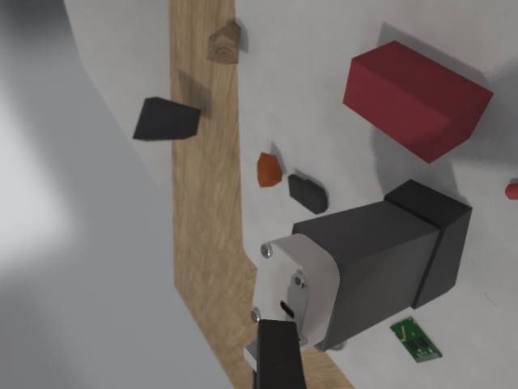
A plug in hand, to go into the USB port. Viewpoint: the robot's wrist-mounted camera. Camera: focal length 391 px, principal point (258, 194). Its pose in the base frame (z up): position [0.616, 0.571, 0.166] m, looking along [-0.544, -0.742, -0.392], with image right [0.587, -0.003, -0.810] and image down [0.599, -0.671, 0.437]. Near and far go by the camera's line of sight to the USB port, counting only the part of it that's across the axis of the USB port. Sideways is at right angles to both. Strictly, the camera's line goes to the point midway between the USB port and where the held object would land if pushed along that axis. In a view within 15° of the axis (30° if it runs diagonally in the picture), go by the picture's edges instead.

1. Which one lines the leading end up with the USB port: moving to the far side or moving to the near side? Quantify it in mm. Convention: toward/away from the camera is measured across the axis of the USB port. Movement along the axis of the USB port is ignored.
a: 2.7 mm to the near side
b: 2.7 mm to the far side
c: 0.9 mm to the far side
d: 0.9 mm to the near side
b

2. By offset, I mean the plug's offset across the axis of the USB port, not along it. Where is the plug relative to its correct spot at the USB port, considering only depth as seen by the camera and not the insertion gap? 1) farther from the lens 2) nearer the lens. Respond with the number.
2

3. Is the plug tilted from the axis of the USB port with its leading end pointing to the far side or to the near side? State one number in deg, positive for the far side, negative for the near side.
-3

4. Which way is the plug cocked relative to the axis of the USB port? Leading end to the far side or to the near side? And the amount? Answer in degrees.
Near side, 3°

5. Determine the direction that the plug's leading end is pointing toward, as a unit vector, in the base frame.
[0.07, -0.26, -0.96]

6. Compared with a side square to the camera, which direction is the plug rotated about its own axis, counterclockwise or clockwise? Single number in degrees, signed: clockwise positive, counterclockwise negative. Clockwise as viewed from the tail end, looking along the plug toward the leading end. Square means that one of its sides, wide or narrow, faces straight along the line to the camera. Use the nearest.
-36

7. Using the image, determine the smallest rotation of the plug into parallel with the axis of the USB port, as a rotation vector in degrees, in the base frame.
[-3, -1, 0]

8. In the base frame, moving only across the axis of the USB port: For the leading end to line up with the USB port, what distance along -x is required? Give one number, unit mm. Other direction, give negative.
11.7

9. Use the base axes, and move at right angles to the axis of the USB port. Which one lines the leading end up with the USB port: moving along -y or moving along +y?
+y

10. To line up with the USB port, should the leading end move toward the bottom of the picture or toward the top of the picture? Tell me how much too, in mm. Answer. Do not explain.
Up, 11.6 mm

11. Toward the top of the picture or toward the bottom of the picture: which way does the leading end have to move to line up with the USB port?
Up

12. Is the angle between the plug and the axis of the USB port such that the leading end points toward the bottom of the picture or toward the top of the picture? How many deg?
Up, 2°

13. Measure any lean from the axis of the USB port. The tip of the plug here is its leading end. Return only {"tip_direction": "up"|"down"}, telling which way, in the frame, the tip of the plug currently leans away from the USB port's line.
{"tip_direction": "up"}

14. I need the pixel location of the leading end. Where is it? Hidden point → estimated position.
(301, 335)

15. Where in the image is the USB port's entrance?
(287, 309)

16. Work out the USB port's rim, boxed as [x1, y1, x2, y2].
[281, 301, 294, 317]

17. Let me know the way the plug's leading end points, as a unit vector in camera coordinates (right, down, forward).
[0.82, -0.20, 0.53]

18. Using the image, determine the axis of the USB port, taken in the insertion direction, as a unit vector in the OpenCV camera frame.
[0.81, -0.15, 0.56]

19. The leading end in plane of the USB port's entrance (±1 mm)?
Yes

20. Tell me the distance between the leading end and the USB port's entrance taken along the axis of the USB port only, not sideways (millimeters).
0.2 mm

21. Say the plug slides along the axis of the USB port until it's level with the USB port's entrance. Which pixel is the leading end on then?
(302, 335)

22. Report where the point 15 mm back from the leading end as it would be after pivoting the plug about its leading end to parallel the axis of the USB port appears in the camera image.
(272, 349)

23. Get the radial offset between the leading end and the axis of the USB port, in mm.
11.9 mm
